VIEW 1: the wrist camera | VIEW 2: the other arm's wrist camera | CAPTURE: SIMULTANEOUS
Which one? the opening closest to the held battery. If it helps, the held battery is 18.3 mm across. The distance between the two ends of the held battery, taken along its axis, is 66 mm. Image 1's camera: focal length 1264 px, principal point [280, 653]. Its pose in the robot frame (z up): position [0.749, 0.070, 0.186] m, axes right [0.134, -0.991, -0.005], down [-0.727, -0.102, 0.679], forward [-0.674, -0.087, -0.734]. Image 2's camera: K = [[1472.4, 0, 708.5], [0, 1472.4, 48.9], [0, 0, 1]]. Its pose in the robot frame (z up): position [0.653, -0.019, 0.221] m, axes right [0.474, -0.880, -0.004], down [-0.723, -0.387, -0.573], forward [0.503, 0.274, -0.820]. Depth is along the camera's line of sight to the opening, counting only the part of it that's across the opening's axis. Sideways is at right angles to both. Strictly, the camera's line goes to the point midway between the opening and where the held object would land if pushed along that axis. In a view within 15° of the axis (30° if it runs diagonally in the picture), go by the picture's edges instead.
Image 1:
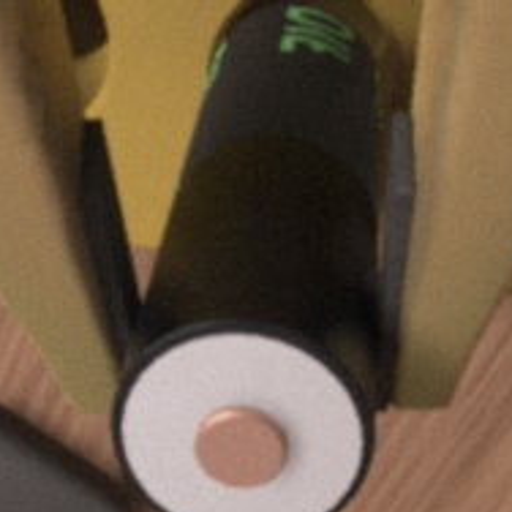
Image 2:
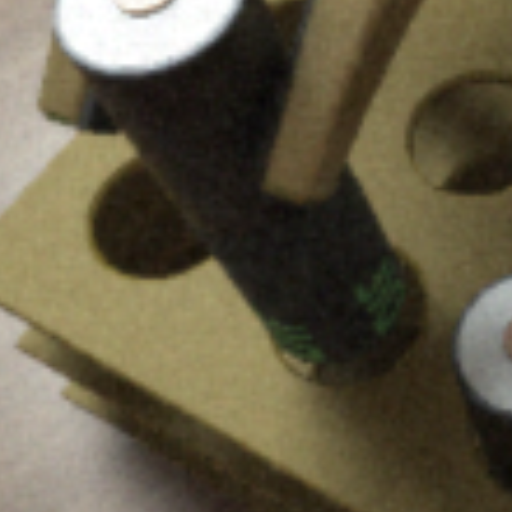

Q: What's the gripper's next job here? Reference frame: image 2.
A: Swing the held battery's tail end 3° to the right and 2° nearer to the camera, pivoting on its tip. Shift the held battery 0.8 mm to the right and 0.7 mm nearer to the camera. Then slide it straight in.
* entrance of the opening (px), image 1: [305, 84]
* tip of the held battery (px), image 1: [295, 94]
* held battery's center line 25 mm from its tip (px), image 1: [279, 195]
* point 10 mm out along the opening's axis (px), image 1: [306, 118]
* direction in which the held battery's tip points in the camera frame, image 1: [0.06, -0.69, 0.72]
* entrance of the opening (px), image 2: [349, 310]
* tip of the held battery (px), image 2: [337, 299]
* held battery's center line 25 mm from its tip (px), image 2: [278, 204]
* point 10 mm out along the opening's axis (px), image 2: [333, 275]
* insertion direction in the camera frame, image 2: [0.00, 0.57, 0.82]
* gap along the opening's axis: 2.7 mm
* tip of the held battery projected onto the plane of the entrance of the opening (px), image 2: [341, 308]
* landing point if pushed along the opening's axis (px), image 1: [295, 85]

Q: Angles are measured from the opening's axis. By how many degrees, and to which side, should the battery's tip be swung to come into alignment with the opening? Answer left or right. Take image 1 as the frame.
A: 3 degrees, left

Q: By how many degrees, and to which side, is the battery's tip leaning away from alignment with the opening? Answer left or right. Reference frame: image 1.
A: 3 degrees, right

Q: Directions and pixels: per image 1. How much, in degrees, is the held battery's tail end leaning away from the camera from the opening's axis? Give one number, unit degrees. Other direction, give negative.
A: +1

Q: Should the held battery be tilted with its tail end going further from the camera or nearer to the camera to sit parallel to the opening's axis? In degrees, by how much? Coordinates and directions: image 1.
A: nearer, 1°
